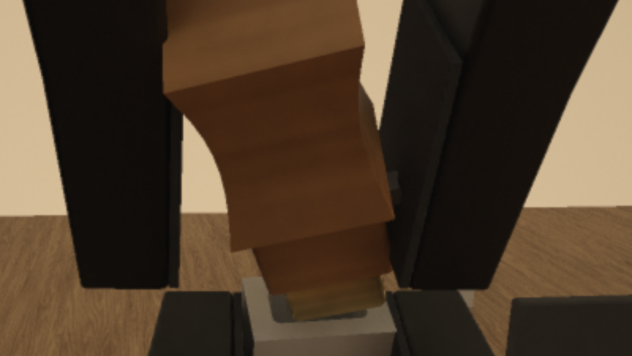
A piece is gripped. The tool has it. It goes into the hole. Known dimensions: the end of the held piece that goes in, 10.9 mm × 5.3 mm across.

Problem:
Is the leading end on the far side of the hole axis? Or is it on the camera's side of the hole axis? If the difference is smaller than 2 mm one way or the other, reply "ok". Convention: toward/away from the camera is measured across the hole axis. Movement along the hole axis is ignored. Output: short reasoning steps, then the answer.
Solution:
Leading end at (337, 296), hole at (317, 303)
Gap along the axis ≈ 2.0 mm
Pushed straight in, it lands at (335, 308)
Its miss has a component of 2.3 px towards the camera
Scale that way ≈ 5.76 px/mm
Offset = 2.3 / 5.76 = 0.4 mm
Final answer: ok
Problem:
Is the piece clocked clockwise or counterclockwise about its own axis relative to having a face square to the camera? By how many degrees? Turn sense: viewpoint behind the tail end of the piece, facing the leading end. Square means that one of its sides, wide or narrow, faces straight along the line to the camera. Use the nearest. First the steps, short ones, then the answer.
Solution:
Across its leading end, its midline runs from (293, 304) to (382, 287)
Square to the camera, that would run from (294, 308) to (381, 283)
So it's rolled about 7° clockwise
Final answer: 7° clockwise
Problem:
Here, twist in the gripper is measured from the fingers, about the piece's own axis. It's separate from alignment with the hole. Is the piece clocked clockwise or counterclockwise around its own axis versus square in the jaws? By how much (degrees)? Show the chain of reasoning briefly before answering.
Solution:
Across its leading end, its midline runs from (293, 304) to (382, 287)
Square in the fingers, that would run from (293, 304) to (382, 287)
So it's rolled about 0°
Final answer: 0°
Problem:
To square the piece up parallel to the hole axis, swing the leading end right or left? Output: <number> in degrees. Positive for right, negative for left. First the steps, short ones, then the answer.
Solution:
Leading end at (337, 296)
30 mm back along its center line: (284, 105)
If it were straight, that would be at (373, 54)
The difference has a component of 80.3 px left
At about 11.08 px/mm, that's 80.3 / 11.08 = 7.2 mm
Its tail end leans asin(7.2 / 30) = 14° that way, so its leading end points right
Final answer: -14
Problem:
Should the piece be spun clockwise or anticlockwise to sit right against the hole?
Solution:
anticlockwise
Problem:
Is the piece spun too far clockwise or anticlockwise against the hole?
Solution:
clockwise
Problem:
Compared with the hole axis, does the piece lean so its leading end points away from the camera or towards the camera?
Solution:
away
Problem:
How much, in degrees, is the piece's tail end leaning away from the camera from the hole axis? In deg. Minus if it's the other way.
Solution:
-15
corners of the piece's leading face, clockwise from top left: (292, 287), (379, 270), (385, 305), (295, 322)
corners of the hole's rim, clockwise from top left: (266, 291), (358, 285), (369, 317), (273, 323)
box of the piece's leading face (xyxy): [292, 270, 385, 322]
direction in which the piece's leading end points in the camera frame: [0.25, 0.51, 0.83]
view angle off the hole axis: 48°
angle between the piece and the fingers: 24°
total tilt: 20°
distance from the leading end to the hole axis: 2.3 mm
